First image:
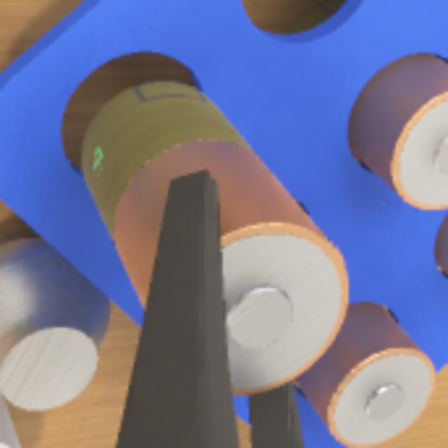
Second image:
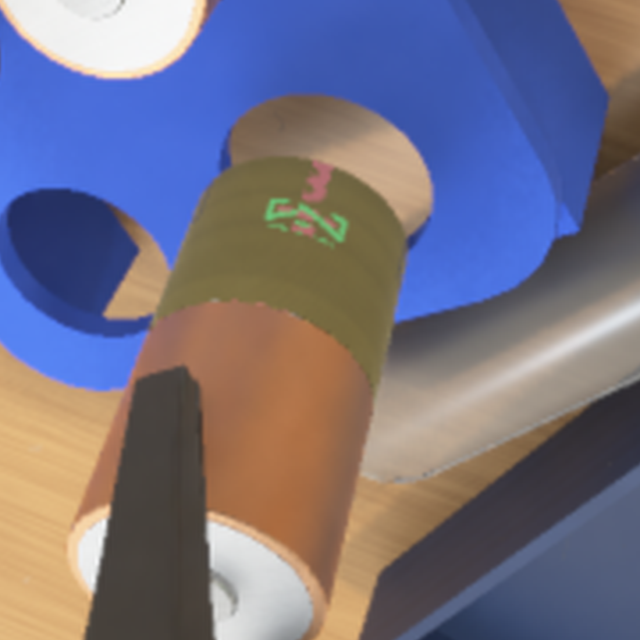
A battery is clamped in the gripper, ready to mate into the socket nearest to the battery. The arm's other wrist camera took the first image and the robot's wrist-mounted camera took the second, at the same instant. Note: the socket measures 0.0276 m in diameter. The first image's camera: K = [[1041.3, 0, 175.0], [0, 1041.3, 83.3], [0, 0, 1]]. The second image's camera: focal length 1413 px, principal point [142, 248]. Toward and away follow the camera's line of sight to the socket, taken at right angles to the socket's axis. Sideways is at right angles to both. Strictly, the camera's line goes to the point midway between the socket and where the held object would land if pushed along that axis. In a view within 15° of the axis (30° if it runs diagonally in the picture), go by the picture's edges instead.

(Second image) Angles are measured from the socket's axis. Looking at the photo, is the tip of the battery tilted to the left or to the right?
To the left.

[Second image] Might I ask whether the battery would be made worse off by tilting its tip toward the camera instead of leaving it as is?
Yes

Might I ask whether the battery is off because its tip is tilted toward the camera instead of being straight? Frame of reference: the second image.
Yes

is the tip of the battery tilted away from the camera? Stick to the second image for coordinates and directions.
no
